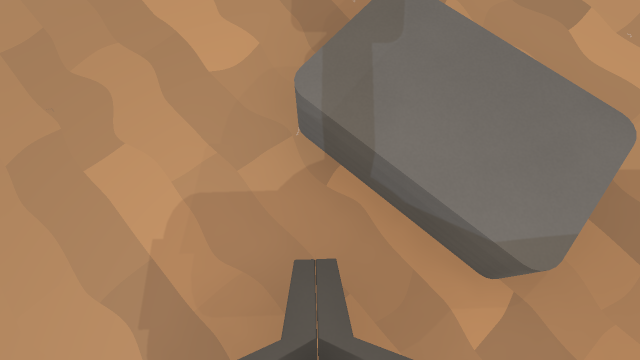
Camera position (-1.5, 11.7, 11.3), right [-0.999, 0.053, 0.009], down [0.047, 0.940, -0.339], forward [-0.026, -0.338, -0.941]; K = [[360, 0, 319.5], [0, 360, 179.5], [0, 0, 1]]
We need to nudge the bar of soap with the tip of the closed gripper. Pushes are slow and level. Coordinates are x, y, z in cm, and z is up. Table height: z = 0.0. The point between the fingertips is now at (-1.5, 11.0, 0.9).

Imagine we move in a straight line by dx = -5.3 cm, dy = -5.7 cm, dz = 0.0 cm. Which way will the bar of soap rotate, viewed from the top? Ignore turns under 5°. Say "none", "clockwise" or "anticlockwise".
none

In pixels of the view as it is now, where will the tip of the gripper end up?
(467, 99)

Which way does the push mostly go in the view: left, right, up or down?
up

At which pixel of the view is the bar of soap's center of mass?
(446, 125)
